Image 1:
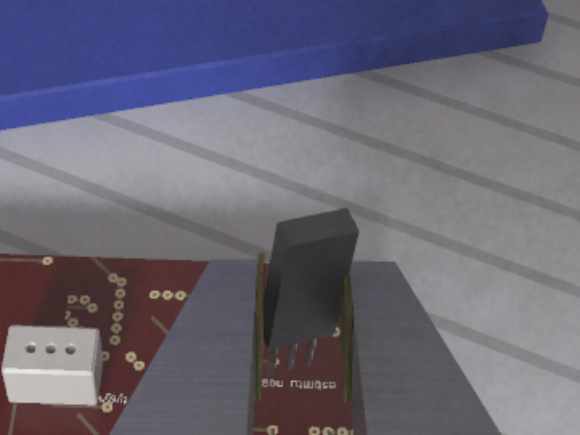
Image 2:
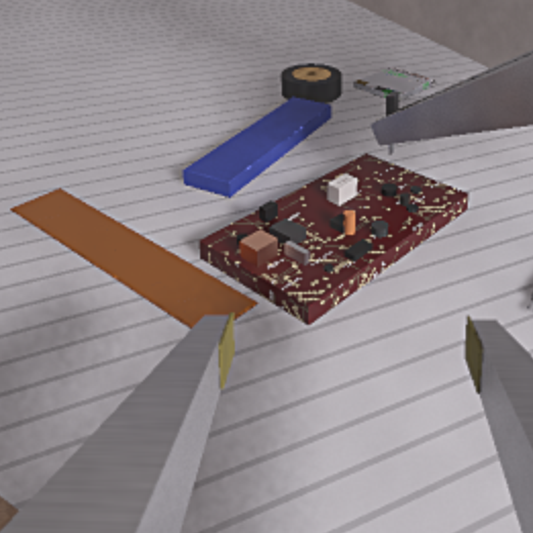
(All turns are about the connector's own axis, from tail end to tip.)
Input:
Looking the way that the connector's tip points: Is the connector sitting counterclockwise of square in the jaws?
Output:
Yes

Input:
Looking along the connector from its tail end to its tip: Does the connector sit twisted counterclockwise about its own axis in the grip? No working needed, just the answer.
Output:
Yes

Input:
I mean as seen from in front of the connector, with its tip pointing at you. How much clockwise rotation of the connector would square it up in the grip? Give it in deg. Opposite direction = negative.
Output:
-21
